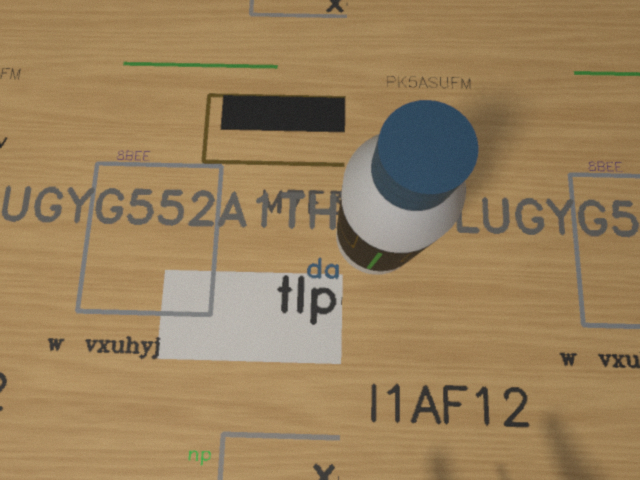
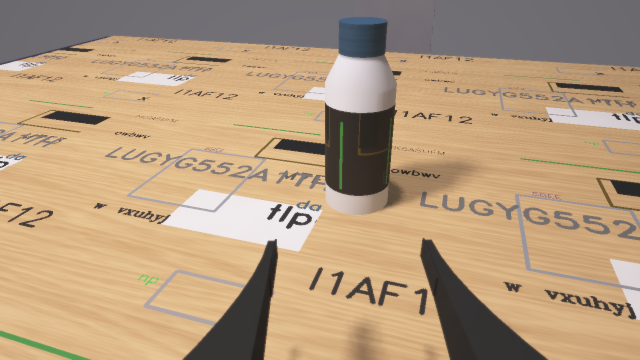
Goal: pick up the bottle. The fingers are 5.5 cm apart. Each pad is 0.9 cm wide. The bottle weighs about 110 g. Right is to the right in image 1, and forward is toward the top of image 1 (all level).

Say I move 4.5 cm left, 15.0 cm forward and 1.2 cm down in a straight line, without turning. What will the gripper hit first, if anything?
The bottle
